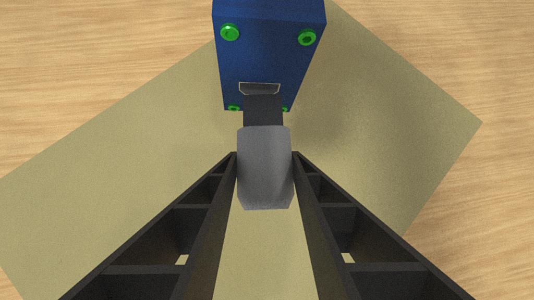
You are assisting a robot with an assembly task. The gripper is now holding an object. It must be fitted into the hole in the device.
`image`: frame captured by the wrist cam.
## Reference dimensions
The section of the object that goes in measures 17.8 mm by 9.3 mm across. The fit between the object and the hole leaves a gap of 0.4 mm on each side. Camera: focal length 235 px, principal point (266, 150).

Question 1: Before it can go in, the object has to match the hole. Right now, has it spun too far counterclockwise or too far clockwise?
counterclockwise
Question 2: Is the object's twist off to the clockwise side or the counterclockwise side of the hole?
counterclockwise
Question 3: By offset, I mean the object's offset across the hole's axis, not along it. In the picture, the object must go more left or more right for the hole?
More left
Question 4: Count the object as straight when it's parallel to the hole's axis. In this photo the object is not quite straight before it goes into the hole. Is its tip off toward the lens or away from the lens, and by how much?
Toward the lens, 2°
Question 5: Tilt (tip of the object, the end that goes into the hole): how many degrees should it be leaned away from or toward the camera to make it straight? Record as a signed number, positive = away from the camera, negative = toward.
2°
